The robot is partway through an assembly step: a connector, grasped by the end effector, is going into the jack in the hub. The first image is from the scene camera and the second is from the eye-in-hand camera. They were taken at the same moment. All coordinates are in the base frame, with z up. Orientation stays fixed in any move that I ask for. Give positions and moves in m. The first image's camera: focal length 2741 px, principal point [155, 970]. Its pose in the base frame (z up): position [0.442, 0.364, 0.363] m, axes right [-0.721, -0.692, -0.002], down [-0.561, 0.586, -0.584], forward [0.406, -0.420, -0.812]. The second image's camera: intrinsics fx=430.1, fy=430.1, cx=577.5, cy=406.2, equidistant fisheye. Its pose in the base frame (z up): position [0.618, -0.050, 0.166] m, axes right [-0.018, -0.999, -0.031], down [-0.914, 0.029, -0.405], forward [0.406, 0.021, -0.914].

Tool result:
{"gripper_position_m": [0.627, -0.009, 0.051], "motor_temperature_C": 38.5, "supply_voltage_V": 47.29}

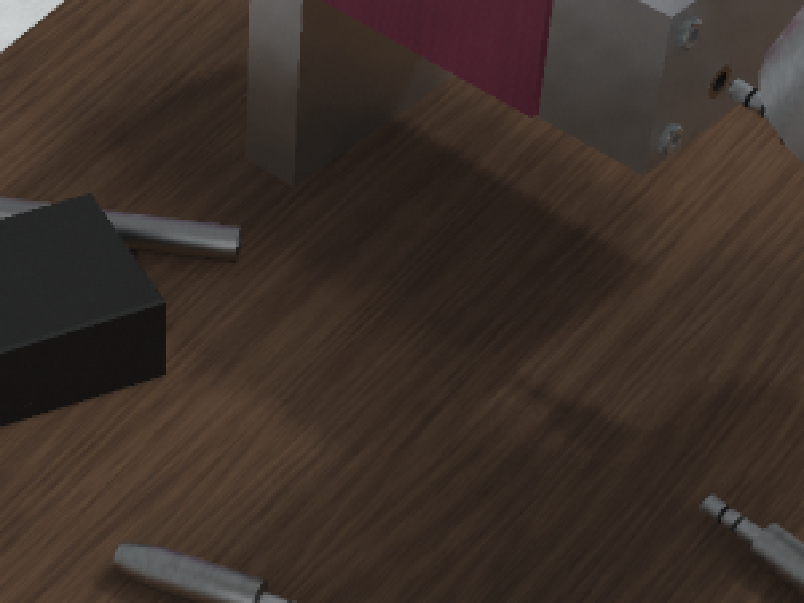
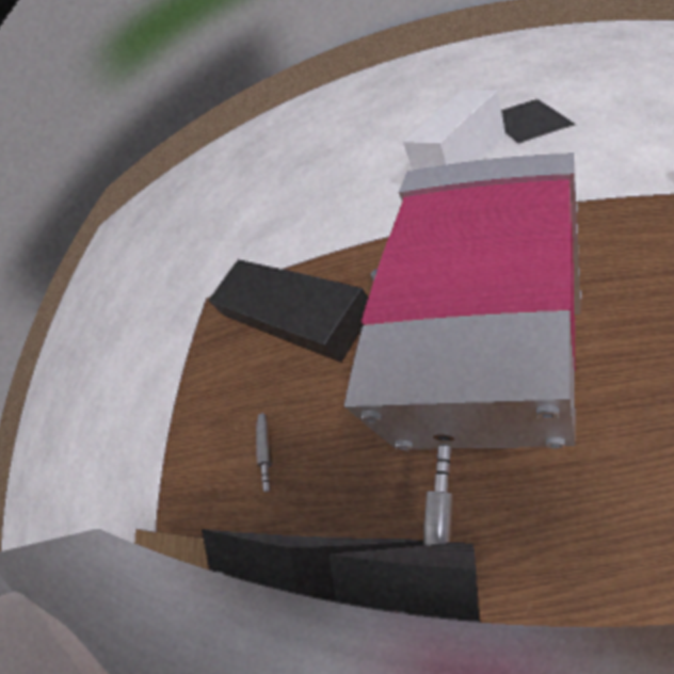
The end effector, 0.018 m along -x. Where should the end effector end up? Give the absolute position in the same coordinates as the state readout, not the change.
[0.609, -0.009, 0.051]
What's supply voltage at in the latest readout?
47.29 V
